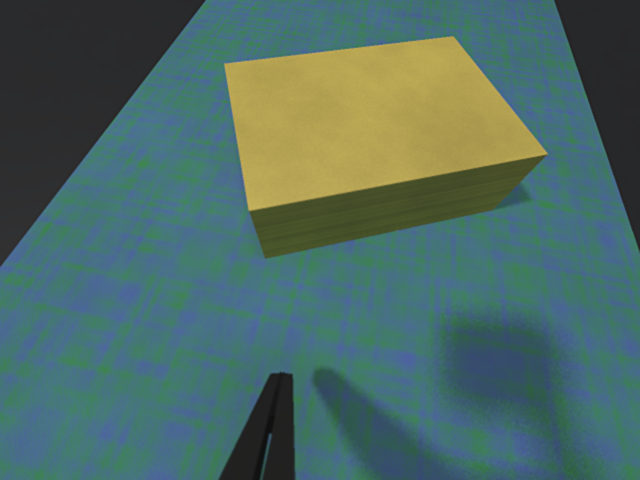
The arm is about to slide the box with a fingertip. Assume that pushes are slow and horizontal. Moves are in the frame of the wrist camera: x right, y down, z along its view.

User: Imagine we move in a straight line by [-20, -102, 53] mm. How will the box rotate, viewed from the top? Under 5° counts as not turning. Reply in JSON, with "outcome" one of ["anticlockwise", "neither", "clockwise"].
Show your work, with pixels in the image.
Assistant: The push goes from [282, 379] to [257, 136].
In the image, it goes mostly up.
The center of mass is at [365, 140]. Projected to the push's height, it's at [366, 133].
The push's line passes left of the center of mass.
Pushing up, left of the center of mass, turns it clockwise.
Answer: {"outcome": "clockwise"}
